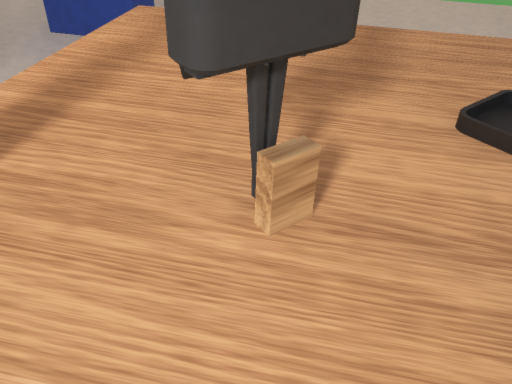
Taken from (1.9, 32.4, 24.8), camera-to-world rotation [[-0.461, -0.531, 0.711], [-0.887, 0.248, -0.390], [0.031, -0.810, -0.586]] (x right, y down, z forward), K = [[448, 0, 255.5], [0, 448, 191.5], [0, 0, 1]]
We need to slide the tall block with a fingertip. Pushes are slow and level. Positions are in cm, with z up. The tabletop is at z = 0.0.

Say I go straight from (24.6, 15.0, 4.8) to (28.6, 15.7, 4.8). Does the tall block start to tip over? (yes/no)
yes
